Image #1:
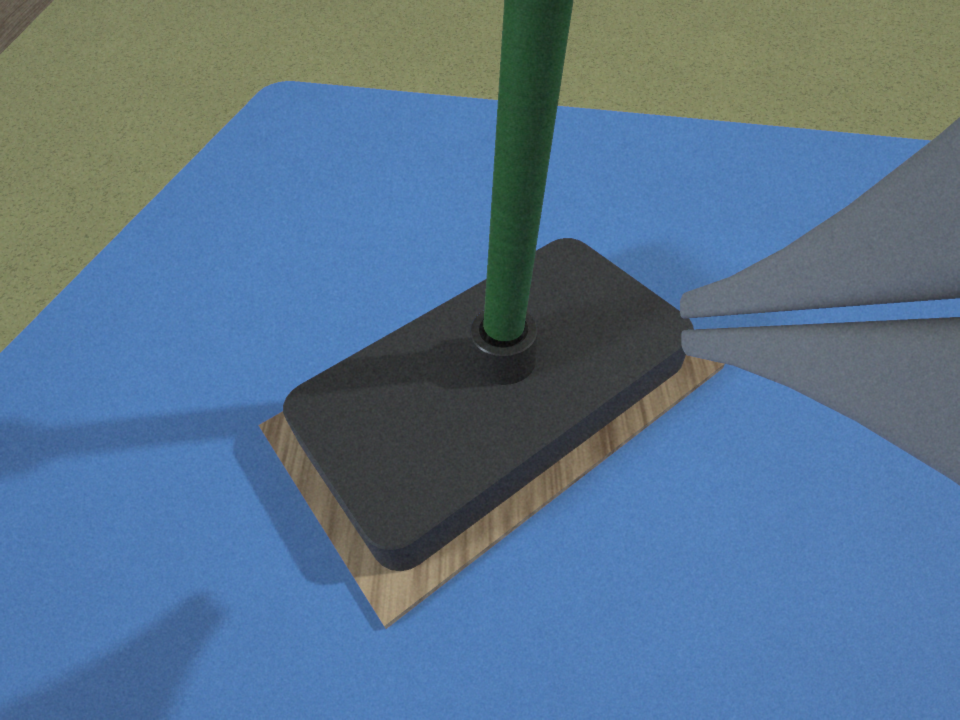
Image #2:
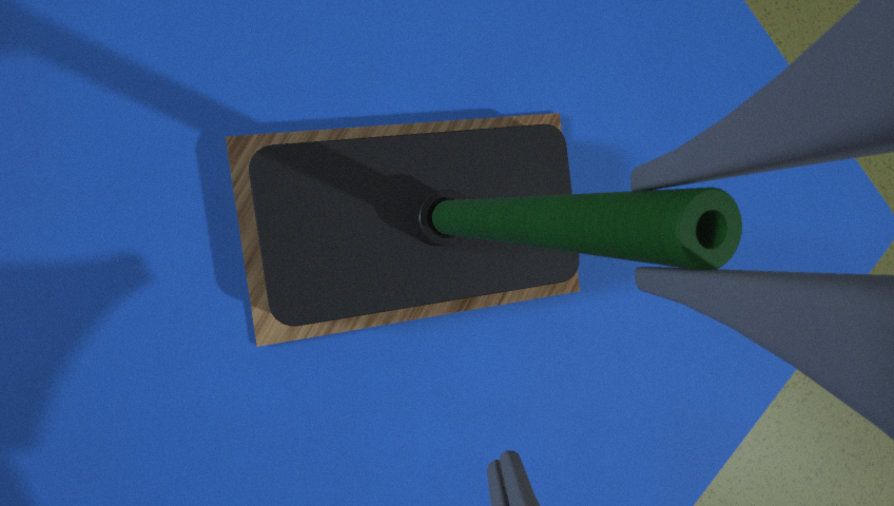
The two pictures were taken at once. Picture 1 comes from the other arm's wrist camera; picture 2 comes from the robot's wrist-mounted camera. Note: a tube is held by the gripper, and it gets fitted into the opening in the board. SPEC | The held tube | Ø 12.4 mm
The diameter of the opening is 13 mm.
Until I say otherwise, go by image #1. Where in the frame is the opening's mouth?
(503, 328)

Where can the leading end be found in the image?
(503, 325)

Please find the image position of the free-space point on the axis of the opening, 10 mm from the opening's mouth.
(503, 306)

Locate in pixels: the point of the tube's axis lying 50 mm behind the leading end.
(518, 188)

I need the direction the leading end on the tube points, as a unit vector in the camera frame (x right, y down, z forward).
[-0.04, 0.60, 0.80]

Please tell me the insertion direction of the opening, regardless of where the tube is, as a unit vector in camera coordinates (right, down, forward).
[0.04, 0.63, 0.78]

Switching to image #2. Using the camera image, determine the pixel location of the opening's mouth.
(447, 217)

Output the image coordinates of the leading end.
(448, 217)

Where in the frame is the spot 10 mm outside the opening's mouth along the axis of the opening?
(454, 216)

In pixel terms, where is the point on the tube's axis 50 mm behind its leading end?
(506, 220)

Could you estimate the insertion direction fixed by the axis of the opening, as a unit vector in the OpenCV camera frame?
[-0.27, -0.02, 0.96]

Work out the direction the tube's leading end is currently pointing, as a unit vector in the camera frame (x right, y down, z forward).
[-0.32, -0.09, 0.94]

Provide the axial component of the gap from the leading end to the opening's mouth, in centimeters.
0.2 cm

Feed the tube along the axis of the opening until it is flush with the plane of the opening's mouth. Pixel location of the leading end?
(447, 217)

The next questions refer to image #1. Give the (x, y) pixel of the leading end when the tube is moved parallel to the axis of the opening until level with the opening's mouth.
(503, 328)

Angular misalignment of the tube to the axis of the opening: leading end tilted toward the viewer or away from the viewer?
Away

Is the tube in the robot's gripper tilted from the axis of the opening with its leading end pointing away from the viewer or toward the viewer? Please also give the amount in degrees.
Away, 2°

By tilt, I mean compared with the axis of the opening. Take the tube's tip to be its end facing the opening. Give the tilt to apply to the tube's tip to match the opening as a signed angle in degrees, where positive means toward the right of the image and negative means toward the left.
+5°

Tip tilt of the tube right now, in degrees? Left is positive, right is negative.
+5°

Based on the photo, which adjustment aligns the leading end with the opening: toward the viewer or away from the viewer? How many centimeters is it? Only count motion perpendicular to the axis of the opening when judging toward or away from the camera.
0.0 cm

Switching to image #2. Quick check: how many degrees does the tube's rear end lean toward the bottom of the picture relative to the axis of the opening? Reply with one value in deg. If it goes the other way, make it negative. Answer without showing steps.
5

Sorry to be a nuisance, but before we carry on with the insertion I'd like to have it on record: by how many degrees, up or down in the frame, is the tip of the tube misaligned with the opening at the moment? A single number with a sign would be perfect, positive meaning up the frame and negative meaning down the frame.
+5°

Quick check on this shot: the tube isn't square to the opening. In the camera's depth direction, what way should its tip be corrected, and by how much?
Away from the camera, 2°

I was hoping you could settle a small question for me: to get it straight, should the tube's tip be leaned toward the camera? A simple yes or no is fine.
No
